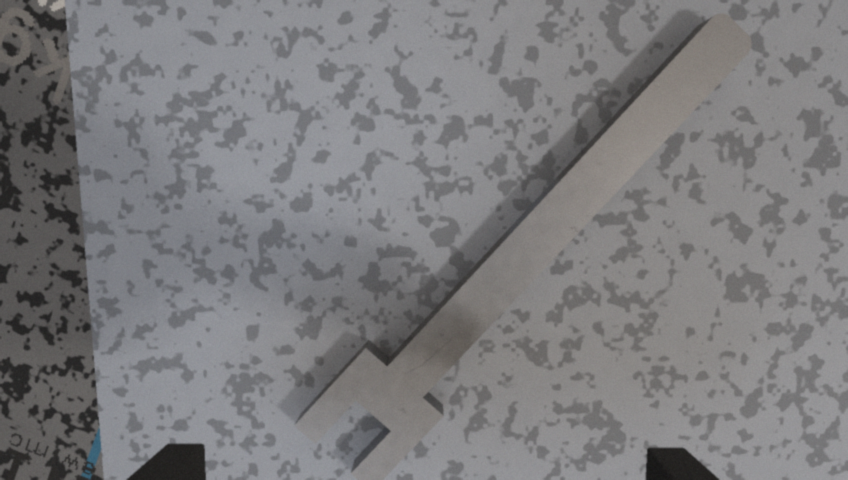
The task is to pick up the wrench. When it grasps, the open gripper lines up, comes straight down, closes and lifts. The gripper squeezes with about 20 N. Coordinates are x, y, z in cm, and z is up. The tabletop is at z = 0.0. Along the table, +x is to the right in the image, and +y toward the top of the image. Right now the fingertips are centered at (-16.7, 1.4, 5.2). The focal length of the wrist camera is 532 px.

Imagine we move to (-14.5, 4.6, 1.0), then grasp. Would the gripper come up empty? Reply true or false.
true

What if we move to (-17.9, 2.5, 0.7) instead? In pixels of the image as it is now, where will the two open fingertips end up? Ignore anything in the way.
(228, 349) and (542, 351)

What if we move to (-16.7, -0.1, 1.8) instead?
(261, 458) and (592, 461)

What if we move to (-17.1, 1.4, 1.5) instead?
(249, 400) and (577, 402)
